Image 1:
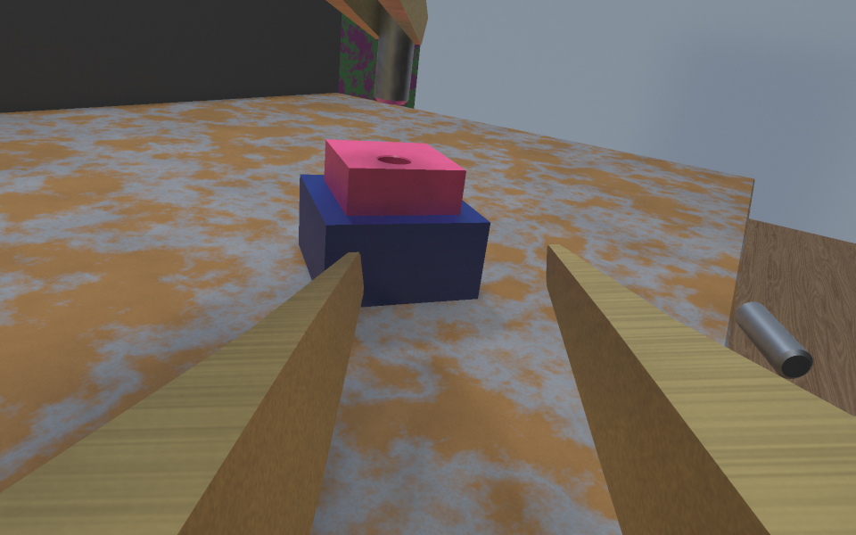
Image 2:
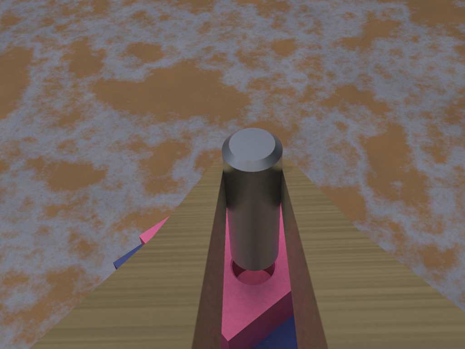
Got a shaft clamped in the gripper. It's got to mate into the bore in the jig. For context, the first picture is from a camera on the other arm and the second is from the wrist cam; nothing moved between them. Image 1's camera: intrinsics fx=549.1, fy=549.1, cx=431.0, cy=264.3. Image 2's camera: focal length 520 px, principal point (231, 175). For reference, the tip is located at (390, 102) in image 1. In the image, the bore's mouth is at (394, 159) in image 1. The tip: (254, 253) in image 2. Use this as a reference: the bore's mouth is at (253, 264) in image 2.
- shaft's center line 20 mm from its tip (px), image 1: (395, 56)
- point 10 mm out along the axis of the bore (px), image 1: (396, 139)
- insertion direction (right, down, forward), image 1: [-0.11, 0.91, 0.40]
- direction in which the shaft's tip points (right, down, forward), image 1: [-0.13, 0.91, 0.39]
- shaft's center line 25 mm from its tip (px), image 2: (253, 207)
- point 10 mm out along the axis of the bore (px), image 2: (252, 250)
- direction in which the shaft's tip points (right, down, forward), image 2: [0.05, 0.66, 0.75]
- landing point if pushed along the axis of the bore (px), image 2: (256, 294)
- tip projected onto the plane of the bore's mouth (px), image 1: (385, 164)
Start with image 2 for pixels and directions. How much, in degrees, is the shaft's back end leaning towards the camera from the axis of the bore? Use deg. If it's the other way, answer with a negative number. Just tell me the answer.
-1
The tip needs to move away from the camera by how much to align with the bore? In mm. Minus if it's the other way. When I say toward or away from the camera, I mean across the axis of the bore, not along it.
13
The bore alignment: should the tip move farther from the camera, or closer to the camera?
farther
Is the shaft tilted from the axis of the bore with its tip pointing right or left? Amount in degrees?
1° left
